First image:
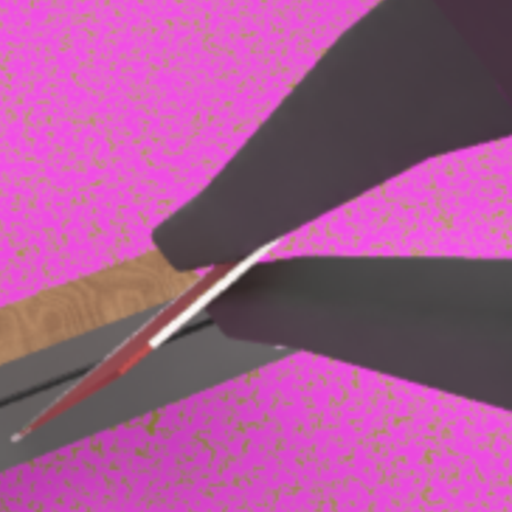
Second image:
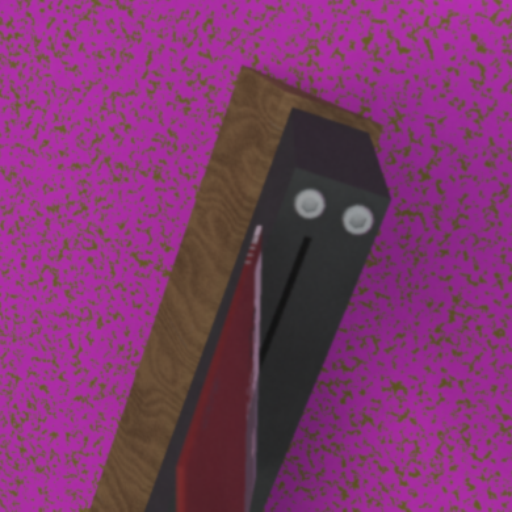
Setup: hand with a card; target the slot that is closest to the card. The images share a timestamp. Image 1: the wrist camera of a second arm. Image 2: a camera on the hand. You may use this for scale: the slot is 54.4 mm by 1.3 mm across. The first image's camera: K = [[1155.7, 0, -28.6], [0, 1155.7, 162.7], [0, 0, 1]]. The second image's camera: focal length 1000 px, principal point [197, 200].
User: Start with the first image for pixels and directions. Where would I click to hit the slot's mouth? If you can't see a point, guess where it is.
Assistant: [113, 359]
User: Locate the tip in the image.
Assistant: [116, 352]
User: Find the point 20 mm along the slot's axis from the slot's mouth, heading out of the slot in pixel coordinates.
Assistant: [141, 351]
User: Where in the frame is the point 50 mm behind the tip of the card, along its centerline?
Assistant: [191, 298]
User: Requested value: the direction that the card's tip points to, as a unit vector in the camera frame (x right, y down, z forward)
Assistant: [-0.12, 0.32, 0.94]
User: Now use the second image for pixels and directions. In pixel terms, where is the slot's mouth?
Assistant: [260, 358]
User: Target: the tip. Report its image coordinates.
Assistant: [256, 356]
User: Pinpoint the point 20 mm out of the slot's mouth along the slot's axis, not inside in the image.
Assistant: [259, 410]
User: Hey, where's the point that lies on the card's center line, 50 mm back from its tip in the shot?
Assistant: [222, 499]
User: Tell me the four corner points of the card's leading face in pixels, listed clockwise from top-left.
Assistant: [257, 232], [261, 232], [255, 471], [251, 470]
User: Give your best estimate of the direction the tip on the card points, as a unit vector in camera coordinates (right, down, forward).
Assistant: [0.16, -0.28, 0.95]
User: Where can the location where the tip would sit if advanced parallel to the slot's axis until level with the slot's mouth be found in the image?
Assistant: [256, 353]
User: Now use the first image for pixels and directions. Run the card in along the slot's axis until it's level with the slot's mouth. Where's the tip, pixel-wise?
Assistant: [114, 352]
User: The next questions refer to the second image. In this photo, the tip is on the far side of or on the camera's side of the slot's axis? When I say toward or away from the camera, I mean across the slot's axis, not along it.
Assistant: camera's side
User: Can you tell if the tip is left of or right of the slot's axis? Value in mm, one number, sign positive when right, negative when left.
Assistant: -0.9
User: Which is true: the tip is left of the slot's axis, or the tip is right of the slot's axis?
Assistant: left
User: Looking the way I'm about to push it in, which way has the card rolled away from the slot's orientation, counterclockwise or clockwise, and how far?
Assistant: Counterclockwise, 18°.
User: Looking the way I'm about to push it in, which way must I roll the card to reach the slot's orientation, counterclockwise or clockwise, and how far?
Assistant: Clockwise, 18°.
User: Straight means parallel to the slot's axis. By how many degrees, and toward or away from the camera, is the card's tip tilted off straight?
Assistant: 2 degrees, away from the camera.
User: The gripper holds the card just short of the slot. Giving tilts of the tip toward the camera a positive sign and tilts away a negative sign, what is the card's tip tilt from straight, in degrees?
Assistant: -2°
